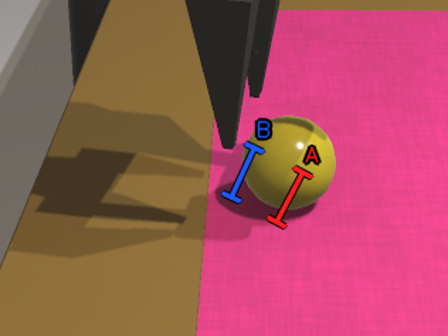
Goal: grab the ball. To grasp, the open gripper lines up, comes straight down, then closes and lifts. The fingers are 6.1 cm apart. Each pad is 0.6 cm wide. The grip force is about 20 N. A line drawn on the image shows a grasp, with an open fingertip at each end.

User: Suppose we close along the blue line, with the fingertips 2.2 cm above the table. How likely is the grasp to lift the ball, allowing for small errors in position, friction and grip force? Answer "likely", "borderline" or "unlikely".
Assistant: unlikely
